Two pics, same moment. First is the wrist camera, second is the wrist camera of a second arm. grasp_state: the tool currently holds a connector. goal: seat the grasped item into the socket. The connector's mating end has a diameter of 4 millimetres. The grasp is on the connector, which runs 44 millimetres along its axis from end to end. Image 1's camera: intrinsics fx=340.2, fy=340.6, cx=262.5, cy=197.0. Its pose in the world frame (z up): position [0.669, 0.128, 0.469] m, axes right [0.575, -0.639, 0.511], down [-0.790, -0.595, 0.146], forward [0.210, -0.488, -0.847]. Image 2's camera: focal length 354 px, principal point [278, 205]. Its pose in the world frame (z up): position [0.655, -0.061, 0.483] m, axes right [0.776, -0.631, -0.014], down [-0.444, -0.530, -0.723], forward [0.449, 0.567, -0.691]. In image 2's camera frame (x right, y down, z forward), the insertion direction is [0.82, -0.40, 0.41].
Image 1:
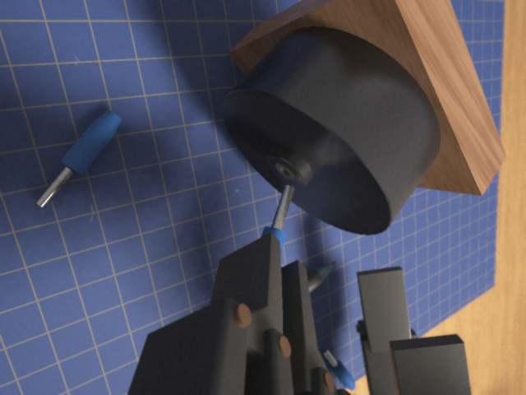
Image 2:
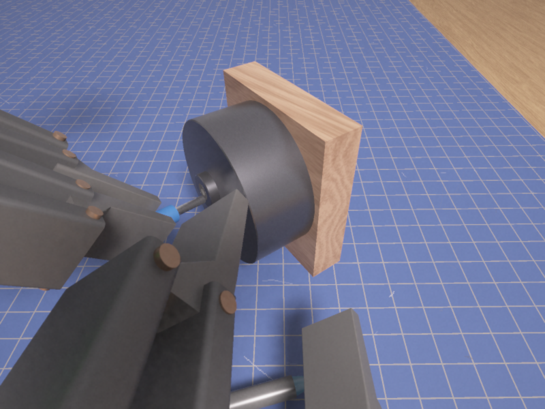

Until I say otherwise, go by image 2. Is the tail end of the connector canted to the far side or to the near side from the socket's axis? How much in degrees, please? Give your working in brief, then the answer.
If it were straight, the connector would be seen about 77° from end-on
It's seen about 56° from end-on
Its tail end leans 77 - 56 = 21° to the near side, so its tip points to the far side
Answer: Near side, 21°

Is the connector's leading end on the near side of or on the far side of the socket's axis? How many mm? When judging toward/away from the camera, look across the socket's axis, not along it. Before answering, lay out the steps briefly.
Image 2: tip at [203, 198], socket at [202, 191]
Image 1: tip at [290, 185], socket at [284, 171]
Let g be the gap along the axis, d the offset away from image 2's camera, and s the offset downward in image 2
s ≈ 3.4 mm
In image 2 it looks 1.0 mm out along the axis: 0.97 g + 0.24 d = 1.0
In image 1 it looks 4.9 mm across the axis (right is positive): -0.97 d + 0.23 s = 4.9
Solving: g = 2.1 mm, d = -4.2 mm
Answer: Near side, 4.2 mm
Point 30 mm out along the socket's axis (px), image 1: [232, 234]
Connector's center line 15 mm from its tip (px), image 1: [278, 223]
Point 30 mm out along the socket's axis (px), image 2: [144, 216]
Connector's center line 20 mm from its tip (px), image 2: [169, 215]
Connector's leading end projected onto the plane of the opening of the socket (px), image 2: [207, 197]
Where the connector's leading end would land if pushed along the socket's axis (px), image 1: [293, 181]

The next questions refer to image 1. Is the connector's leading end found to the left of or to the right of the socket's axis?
Right

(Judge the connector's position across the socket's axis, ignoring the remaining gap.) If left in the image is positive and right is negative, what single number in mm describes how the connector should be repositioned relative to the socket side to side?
+4.8 mm
